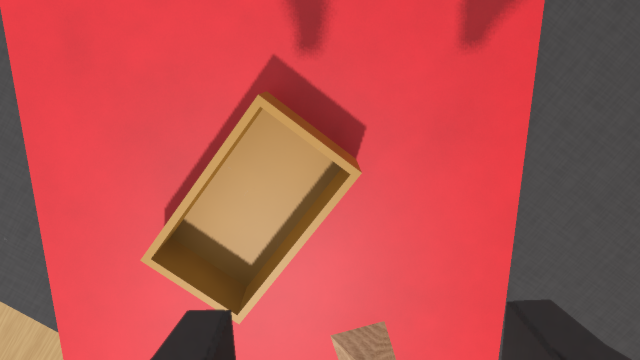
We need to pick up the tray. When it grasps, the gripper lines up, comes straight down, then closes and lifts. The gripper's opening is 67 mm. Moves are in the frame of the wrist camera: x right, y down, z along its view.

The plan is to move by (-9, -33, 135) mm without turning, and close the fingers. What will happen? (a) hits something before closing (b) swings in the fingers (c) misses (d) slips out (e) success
e

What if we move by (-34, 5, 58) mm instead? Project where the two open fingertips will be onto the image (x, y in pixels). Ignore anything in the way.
(178, 298) and (350, 293)
